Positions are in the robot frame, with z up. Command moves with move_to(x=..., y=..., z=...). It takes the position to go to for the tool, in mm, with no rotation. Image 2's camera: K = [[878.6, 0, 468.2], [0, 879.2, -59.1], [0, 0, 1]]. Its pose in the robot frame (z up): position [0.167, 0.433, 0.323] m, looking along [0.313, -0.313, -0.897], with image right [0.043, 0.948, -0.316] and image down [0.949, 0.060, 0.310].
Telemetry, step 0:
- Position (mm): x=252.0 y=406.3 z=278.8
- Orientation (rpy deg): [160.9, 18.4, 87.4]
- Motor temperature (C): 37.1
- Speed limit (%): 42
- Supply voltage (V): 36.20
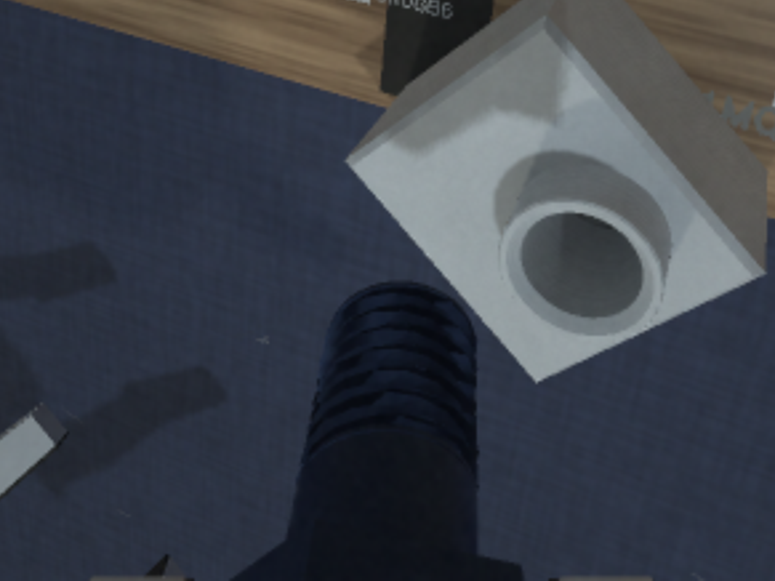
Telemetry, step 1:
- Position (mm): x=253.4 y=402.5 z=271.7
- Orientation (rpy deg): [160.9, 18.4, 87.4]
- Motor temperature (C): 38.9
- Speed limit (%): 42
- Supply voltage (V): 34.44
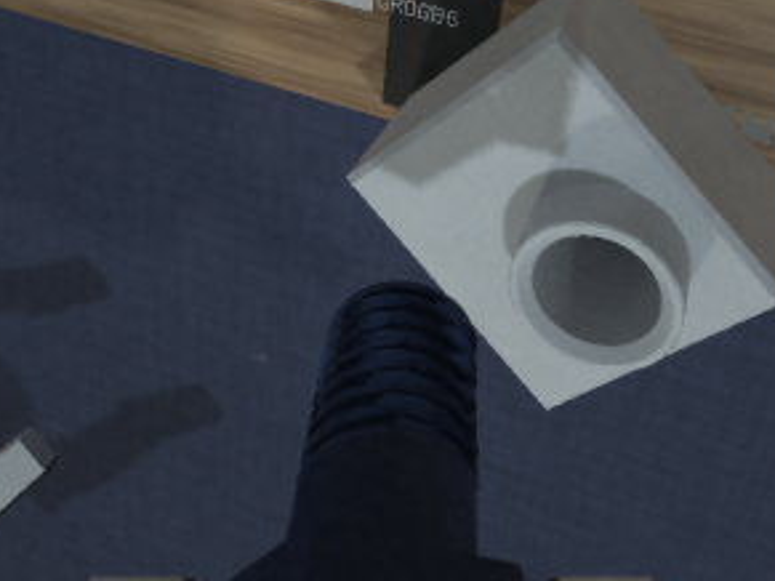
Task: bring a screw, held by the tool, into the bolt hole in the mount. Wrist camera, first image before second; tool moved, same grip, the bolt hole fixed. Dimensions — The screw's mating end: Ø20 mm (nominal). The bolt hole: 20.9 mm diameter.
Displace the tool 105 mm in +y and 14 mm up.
move_to(x=253.4, y=507.5, z=285.7)
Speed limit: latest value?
42%
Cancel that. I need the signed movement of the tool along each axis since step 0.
x=1.4 y=-3.8 z=-7.1
